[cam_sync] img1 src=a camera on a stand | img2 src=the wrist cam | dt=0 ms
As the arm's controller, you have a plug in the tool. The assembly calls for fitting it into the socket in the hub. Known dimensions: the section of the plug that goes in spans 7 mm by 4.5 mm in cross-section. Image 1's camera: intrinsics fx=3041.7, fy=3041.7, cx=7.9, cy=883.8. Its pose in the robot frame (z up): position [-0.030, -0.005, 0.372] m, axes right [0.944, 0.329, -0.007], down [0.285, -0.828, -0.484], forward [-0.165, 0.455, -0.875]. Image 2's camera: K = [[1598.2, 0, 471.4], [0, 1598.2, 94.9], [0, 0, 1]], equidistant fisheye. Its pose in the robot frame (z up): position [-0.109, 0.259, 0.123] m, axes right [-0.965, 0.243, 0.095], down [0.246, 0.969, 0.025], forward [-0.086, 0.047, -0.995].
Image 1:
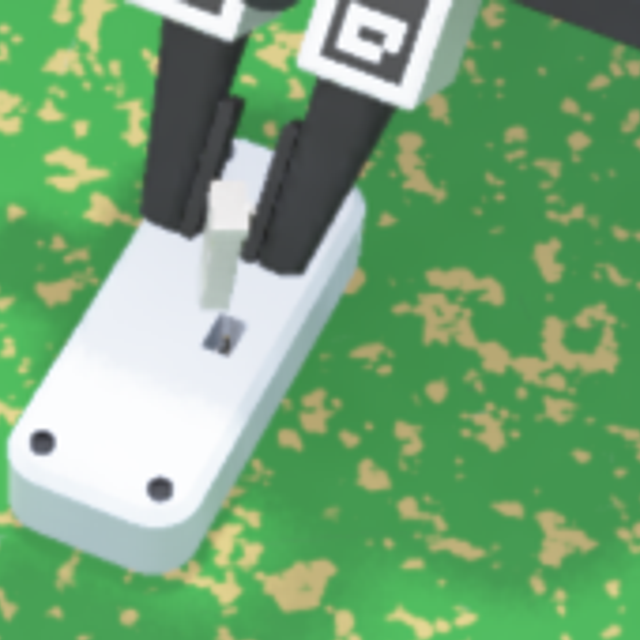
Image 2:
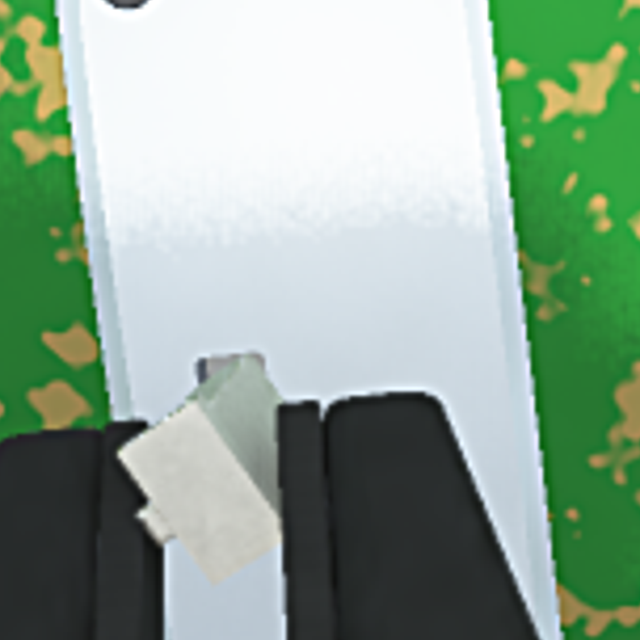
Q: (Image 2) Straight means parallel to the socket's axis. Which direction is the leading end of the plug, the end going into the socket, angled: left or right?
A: right

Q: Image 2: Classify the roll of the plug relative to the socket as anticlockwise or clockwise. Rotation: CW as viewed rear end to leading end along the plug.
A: Anticlockwise

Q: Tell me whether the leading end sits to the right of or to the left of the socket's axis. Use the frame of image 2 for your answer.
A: Right

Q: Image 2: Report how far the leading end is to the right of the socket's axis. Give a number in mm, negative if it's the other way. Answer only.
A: 1.6

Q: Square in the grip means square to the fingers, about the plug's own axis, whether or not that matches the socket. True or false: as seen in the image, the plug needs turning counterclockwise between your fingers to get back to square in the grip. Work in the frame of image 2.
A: False

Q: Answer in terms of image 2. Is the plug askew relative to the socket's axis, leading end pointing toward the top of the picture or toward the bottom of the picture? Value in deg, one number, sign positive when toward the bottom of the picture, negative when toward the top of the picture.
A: 1

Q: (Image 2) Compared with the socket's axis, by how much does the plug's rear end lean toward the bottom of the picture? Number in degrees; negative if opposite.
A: -1

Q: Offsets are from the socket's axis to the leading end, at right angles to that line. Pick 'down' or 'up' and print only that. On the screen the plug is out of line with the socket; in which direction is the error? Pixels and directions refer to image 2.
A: up

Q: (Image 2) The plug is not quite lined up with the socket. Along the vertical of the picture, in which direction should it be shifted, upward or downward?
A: Downward
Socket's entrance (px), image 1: (224, 335)
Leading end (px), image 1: (212, 292)
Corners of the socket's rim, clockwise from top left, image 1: (220, 312), (249, 323), (229, 358), (199, 346)
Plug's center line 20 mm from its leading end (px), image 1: (229, 206)
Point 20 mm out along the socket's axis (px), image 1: (232, 245)
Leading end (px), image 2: (253, 414)
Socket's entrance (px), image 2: (236, 406)
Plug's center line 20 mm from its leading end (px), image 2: (204, 494)
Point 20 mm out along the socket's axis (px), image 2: (219, 481)
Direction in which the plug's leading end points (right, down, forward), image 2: [-0.01, -0.01, 1.00]
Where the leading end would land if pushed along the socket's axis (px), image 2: (259, 381)
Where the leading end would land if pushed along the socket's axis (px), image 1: (209, 338)

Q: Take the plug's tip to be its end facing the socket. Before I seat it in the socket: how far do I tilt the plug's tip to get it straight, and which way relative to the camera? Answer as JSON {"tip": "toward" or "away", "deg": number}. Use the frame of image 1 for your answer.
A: {"tip": "toward", "deg": 3}

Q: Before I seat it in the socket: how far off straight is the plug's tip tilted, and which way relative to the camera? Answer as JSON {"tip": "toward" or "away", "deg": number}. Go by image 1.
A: {"tip": "away", "deg": 3}

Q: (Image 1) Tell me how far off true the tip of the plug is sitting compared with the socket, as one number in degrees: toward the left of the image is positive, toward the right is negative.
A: 4°

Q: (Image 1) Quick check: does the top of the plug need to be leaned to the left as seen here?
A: Yes.
